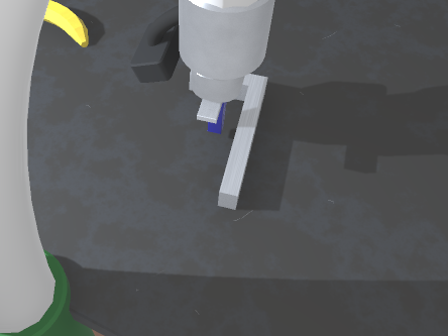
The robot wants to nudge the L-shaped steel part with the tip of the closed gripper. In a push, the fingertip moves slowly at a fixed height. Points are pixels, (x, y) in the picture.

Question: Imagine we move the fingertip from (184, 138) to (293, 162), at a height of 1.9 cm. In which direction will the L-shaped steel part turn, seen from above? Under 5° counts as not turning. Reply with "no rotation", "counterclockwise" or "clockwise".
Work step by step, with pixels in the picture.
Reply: In the picture, it goes mostly right.
The center of mass is at (236, 120). Projected to the push's height, it's at (237, 116).
The push's line passes below the center of mass.
Pushing right, below the center of mass, turns it counterclockwise.
Answer: counterclockwise
